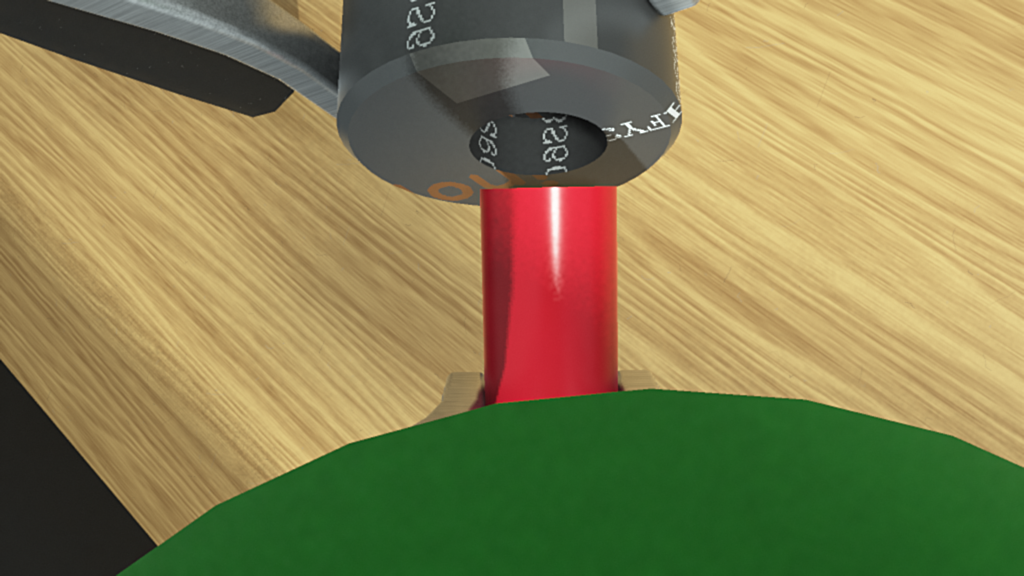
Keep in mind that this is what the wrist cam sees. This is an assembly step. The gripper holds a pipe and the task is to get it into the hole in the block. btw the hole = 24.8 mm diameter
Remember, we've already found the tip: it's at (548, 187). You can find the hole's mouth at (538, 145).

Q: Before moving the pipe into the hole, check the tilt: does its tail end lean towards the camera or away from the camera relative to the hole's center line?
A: Away
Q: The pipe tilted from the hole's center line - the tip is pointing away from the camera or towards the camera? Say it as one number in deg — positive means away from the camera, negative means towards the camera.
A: -24
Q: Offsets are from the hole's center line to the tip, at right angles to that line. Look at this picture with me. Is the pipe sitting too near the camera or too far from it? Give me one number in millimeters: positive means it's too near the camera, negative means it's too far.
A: -2.4 mm
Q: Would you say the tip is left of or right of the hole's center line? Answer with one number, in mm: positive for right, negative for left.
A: 1.6
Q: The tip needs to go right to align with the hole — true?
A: No
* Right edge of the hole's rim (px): (607, 143)
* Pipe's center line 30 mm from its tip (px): (550, 352)
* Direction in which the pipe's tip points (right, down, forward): [-0.02, -0.99, -0.11]
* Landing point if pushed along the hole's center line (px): (547, 151)
